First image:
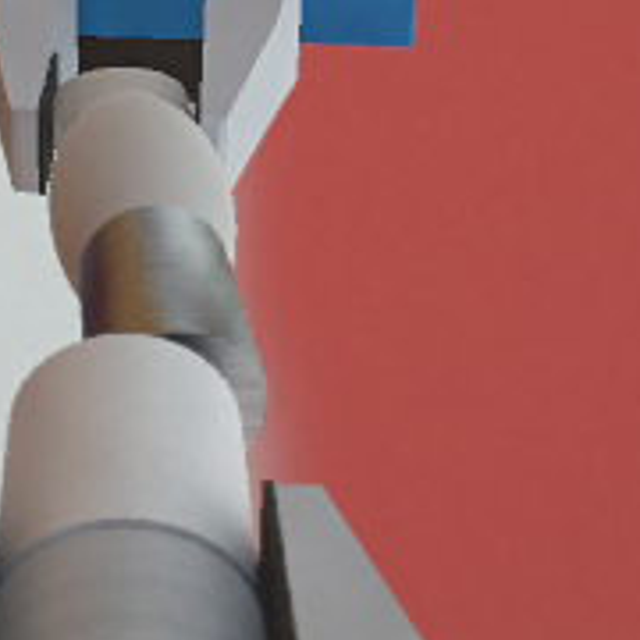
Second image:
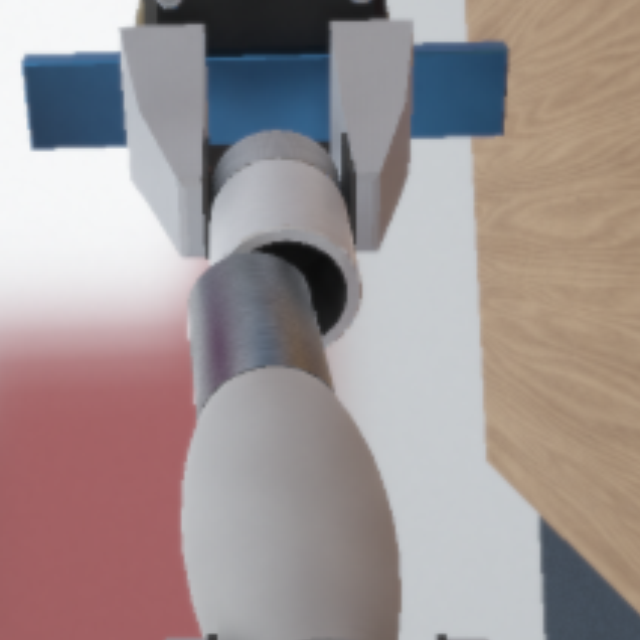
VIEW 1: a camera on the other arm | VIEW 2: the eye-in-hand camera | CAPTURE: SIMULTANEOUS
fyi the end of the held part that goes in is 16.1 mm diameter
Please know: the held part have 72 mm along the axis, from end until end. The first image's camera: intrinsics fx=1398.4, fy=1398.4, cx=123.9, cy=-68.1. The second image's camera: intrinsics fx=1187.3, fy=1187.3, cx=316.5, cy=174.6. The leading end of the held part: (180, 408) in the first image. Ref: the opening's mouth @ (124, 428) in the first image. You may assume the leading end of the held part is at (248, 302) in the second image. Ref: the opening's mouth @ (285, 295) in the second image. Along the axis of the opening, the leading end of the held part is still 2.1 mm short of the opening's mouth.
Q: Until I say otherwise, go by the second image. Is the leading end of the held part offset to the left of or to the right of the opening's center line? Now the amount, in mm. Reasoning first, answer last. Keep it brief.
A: Tip at (248, 302), opening at (285, 295)
Gap along the axis ≈ 2.1 mm
Pushed straight in, it lands at (248, 294)
Its miss has a component of 37.4 px left
Scale that way ≈ 7.59 px/mm
Offset = 37.4 / 7.59 = 4.9 mm
Answer: left, 4.9 mm
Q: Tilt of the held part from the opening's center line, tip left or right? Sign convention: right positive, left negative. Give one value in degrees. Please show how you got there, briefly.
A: Tip at (248, 302)
50 mm back along its center line: (301, 607)
If it were straight, that would be at (258, 579)
The difference has a component of 41.1 px right
At about 10.8 px/mm, that's 41.1 / 10.8 = 3.8 mm
Its back end leans asin(3.8 / 50) = 4° that way, so its tip points left
Answer: -4
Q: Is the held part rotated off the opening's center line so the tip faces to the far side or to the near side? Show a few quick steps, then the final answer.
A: Tip at (248, 302)
50 mm back along its center line: (301, 607)
If it were straight, that would be at (258, 579)
The difference has a component of 33.4 px to the far side
At about 8.23 px/mm, that's 33.4 / 8.23 = 4.1 mm
Its back end leans asin(4.1 / 50) = 5° that way, so its tip points to the near side
Answer: near side
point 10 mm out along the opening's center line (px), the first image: (124, 357)
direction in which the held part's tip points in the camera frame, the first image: [0.08, 0.27, -0.96]
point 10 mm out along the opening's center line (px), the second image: (289, 336)
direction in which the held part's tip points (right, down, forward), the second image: [-0.15, -0.48, 0.86]
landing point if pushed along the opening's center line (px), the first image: (180, 424)
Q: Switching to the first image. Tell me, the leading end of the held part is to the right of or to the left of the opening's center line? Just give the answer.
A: right
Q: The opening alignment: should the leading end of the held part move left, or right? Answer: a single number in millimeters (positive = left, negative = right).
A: 5.0
